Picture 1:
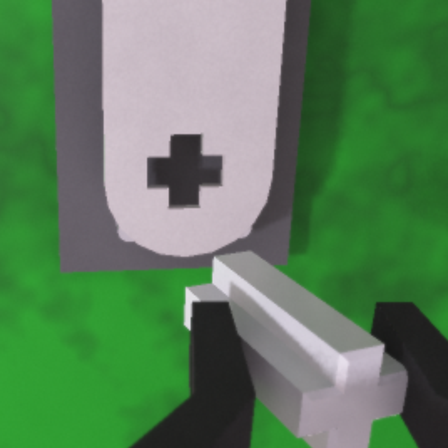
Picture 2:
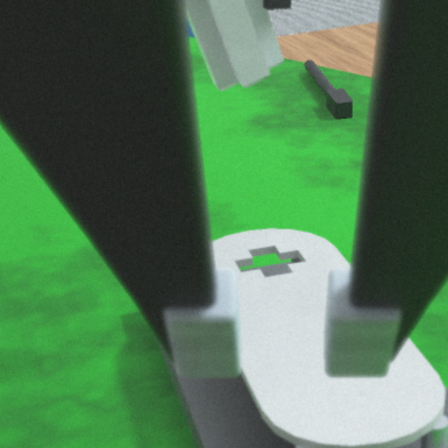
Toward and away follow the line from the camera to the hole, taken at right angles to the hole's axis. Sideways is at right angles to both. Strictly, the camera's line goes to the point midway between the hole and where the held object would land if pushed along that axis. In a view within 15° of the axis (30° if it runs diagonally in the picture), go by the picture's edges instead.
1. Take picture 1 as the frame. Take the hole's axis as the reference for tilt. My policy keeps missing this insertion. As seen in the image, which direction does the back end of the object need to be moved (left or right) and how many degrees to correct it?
Left, 15 degrees
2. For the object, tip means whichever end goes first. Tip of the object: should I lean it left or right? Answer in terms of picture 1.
Right.
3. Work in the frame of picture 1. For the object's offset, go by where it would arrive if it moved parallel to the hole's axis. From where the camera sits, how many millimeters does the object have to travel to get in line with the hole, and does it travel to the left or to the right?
4 mm, to the right
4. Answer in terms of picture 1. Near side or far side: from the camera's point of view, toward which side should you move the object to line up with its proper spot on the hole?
Near side
